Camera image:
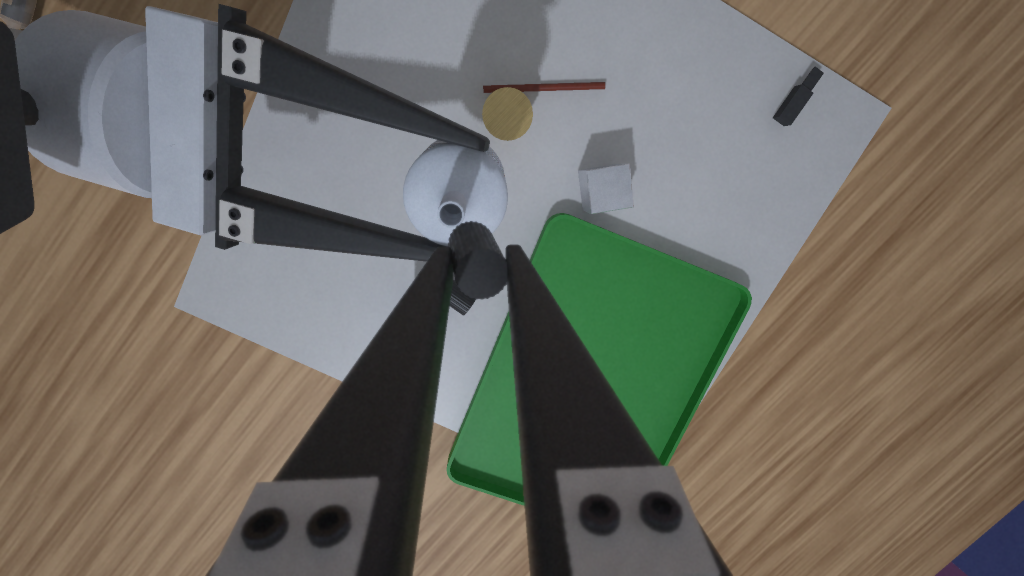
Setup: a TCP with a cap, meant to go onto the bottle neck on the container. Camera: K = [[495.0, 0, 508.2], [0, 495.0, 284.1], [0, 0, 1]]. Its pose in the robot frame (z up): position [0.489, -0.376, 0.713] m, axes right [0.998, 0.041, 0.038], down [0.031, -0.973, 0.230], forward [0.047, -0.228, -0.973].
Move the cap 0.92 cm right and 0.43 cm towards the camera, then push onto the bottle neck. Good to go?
No. That move goes the wrong way. Swing the cap's back end 8° left, pivoting on its leading end. Move the cap 0.92 cm left and 0.43 cm towards the camera. Then push it straight on.
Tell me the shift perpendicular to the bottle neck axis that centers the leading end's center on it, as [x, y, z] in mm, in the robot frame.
[-8.3, 5.7, 1.0]
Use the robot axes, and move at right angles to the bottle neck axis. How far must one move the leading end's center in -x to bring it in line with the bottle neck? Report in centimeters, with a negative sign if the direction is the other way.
0.83
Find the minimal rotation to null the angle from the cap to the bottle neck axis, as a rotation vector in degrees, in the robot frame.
[0, -8, -1]
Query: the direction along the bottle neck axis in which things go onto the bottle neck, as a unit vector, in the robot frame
[-0.01, 0.16, -0.99]
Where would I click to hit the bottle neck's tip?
(450, 214)
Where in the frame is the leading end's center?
(471, 243)
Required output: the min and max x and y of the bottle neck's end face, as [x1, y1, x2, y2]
[437, 201, 464, 228]
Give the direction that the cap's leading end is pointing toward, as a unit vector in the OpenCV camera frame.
[-0.18, -0.37, 0.91]
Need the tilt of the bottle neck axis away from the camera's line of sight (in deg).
15°
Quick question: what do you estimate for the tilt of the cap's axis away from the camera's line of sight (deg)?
18°
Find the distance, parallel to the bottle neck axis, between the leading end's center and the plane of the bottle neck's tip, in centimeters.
Can't tell exactly from nearly end-on: roughly 0.40 to 2.40 cm. A look from the side would help.
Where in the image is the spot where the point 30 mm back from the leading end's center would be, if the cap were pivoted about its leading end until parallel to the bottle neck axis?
(467, 273)
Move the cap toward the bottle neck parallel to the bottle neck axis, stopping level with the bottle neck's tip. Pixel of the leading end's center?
(472, 230)
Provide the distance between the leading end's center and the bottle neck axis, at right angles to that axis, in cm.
1.02 cm
